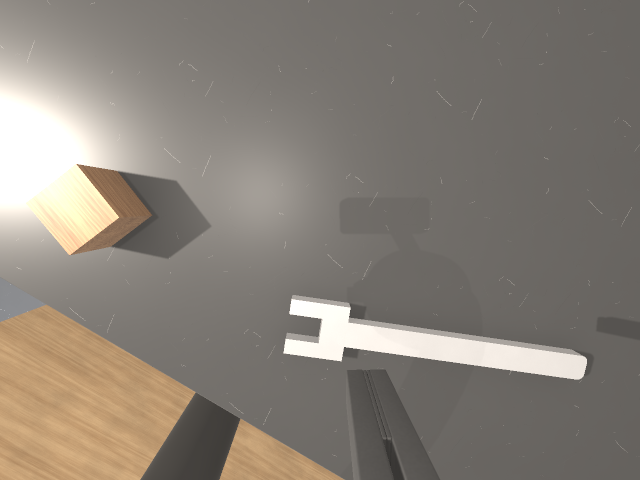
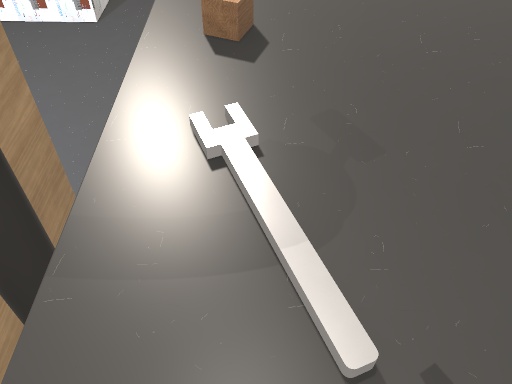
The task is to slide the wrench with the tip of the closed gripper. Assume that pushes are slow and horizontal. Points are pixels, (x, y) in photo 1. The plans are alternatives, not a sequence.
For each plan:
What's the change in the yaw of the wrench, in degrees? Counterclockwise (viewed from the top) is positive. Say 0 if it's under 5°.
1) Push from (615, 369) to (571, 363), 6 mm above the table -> 0
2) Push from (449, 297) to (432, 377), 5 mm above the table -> -22
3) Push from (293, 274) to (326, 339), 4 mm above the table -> 14
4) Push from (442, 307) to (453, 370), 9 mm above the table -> -16
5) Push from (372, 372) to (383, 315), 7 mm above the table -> -15
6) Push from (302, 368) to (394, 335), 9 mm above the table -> -9
